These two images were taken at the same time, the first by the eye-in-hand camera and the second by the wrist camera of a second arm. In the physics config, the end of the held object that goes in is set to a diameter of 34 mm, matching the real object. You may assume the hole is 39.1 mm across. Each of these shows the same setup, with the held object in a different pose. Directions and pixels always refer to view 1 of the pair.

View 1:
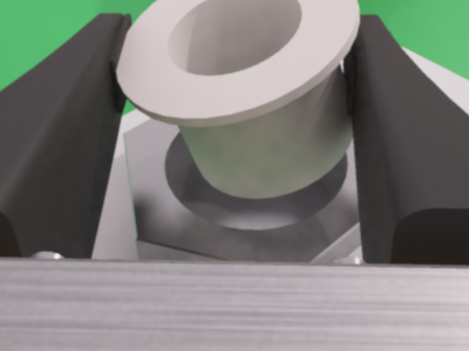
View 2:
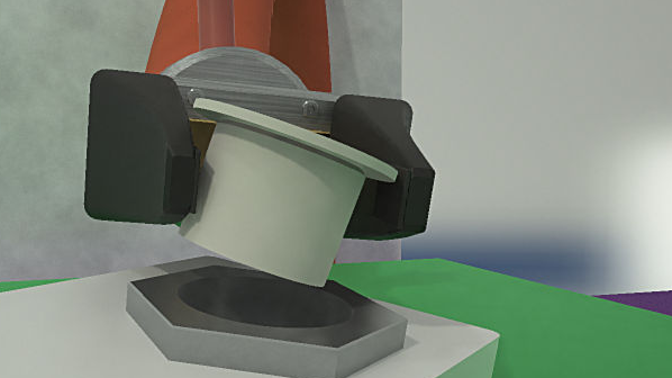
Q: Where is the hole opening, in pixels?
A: [256, 158]
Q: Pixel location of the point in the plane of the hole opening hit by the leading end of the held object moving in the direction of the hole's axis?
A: [274, 163]
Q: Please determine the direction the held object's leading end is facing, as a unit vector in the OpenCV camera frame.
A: [0.28, 0.76, 0.59]

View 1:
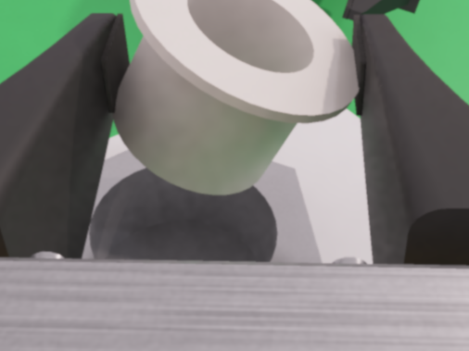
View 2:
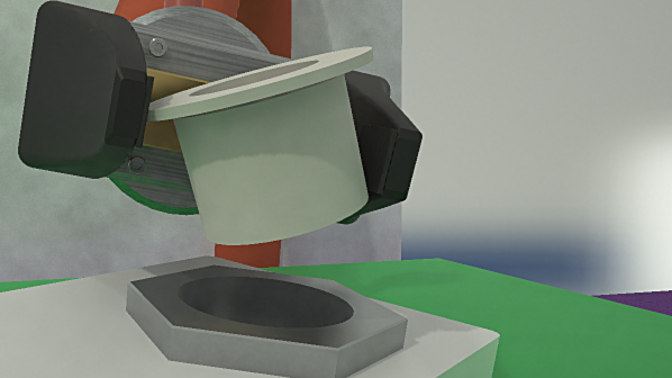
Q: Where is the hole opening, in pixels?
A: [184, 226]
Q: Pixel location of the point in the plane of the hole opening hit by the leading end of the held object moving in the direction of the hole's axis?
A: [189, 199]
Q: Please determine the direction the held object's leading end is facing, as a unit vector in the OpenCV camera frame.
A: [-0.44, 0.75, 0.50]
